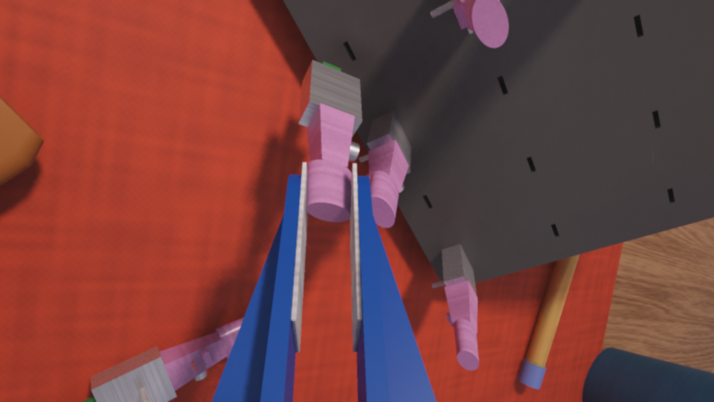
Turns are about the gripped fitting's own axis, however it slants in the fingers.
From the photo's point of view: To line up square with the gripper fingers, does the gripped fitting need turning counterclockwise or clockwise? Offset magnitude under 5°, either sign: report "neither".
Counterclockwise
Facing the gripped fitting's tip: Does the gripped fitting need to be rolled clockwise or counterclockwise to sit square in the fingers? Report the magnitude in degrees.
23° clockwise
